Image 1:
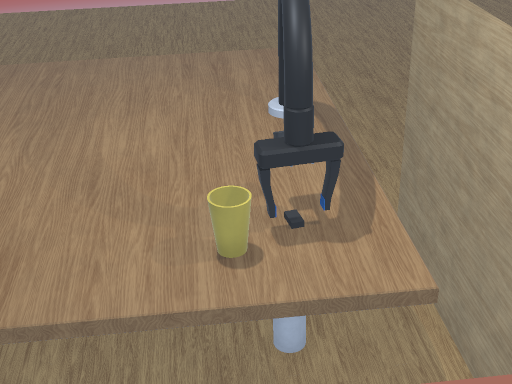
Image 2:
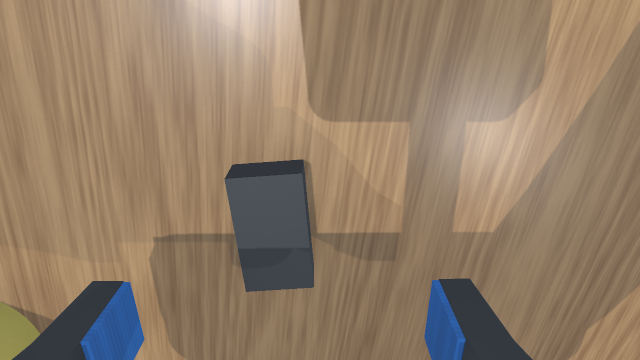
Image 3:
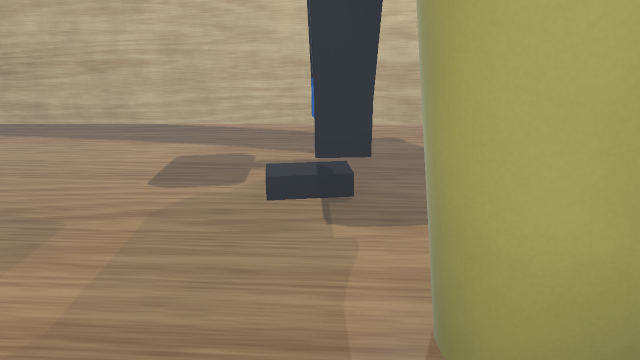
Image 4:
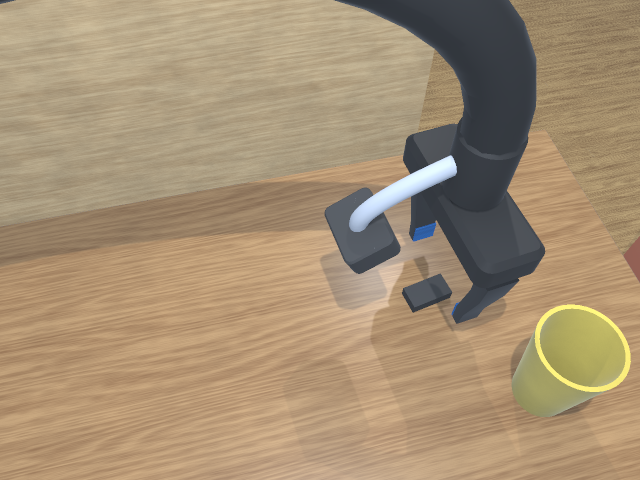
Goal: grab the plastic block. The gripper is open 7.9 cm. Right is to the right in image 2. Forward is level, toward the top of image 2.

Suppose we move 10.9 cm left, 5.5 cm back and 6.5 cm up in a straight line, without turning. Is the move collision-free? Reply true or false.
false
